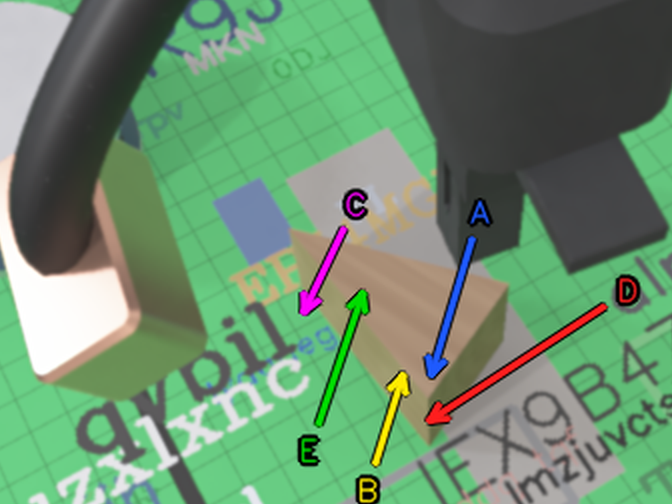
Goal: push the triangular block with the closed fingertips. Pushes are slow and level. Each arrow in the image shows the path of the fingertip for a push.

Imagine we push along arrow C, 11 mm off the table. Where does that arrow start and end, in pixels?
From (343, 229) to (304, 311)

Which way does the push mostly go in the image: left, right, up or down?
down

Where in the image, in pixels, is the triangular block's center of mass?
(408, 330)

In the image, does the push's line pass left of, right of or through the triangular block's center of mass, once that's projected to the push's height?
Left of it

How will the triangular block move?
It slides, and turns counterclockwise by about 30° (seen from above).
